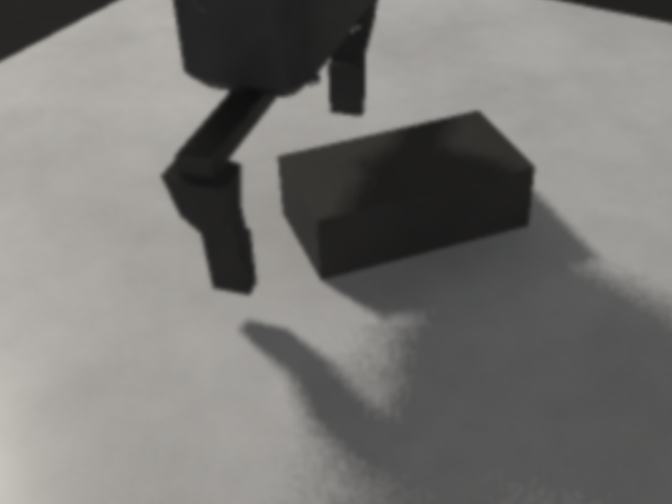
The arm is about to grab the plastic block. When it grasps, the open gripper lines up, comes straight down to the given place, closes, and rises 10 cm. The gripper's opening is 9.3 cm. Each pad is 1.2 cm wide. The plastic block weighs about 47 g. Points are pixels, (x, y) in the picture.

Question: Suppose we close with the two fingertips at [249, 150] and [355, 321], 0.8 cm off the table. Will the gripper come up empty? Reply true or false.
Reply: false
